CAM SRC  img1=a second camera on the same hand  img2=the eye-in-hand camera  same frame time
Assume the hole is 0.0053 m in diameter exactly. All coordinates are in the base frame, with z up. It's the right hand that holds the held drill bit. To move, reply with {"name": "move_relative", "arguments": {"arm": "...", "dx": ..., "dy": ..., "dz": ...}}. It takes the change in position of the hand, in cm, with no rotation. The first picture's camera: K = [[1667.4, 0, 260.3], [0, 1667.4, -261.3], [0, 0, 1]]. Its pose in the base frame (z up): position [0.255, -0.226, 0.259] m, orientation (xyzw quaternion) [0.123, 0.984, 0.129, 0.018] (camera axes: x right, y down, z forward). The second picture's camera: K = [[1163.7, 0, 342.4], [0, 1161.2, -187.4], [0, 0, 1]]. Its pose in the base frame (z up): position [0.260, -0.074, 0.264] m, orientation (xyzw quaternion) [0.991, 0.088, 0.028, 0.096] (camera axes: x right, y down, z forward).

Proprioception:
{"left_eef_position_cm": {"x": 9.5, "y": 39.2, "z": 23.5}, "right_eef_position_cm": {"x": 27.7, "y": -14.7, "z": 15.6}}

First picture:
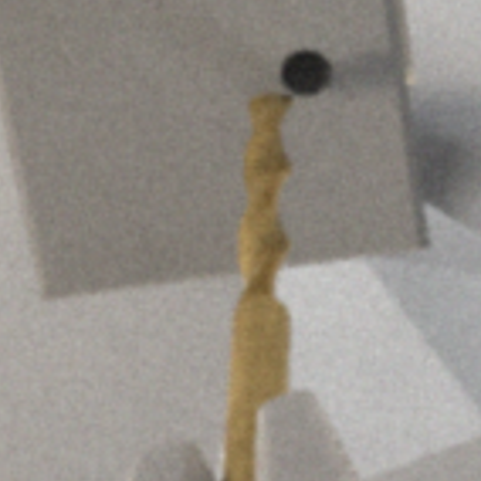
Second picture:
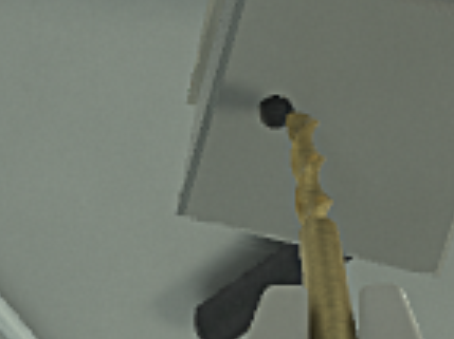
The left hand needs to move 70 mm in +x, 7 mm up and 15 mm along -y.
{"name": "move_relative", "arguments": {"arm": "left", "dx": 7.0, "dy": -1.5, "dz": 0.7}}
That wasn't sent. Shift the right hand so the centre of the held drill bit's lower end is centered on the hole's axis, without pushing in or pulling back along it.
{"name": "move_relative", "arguments": {"arm": "right", "dx": -0.4, "dy": -0.1, "dz": 0.0}}
